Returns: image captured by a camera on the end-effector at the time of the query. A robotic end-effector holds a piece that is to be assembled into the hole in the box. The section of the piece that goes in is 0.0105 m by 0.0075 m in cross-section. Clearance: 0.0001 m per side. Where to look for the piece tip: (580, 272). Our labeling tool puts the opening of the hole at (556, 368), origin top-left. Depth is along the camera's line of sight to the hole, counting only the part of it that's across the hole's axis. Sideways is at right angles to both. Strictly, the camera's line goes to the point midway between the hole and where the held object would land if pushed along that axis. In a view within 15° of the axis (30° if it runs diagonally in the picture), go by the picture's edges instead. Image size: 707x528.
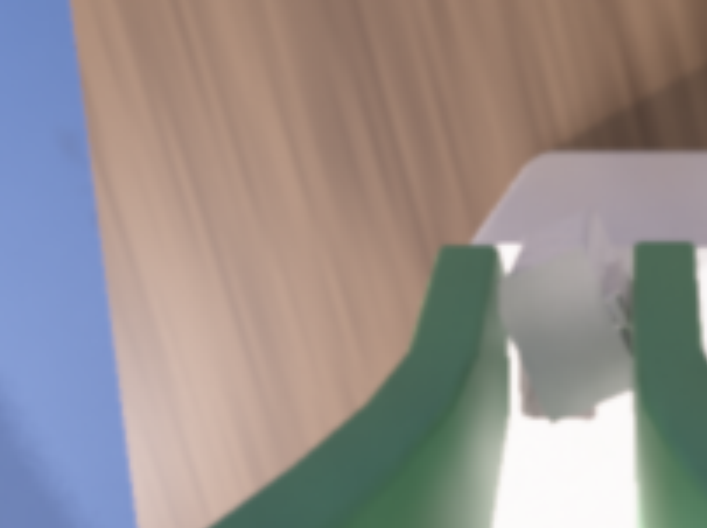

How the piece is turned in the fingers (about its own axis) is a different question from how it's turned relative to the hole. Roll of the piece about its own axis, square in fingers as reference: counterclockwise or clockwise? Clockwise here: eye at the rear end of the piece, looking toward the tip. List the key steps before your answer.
Across its tip, its midline runs from (543, 287) to (616, 256)
Square in the fingers, that would run from (540, 272) to (619, 271)
So it's rolled about 23° counterclockwise
So: counterclockwise
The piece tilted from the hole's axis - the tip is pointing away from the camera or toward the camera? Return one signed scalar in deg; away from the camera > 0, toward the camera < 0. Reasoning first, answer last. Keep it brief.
If it were straight, the piece would be seen about 22° from end-on
It's seen about 12° from end-on
Its rear end leans 22 - 12 = 10° toward the camera, so its tip points away from the camera
So: 10
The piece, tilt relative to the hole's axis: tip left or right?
left
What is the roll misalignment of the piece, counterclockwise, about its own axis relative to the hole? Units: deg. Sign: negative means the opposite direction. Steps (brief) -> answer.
Across its tip, its midline runs from (543, 287) to (616, 256)
Matched to the hole, that would run from (540, 272) to (619, 271)
So it's rolled about 23° counterclockwise
So: 23
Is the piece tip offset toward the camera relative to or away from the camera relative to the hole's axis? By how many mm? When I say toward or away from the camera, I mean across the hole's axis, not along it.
10.8 mm toward
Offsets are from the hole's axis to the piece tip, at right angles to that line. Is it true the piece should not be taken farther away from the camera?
No
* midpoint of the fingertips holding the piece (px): (571, 322)
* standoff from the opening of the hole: 1.3 mm
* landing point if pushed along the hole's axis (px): (582, 267)
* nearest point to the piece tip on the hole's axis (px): (554, 374)
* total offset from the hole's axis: 10.9 mm
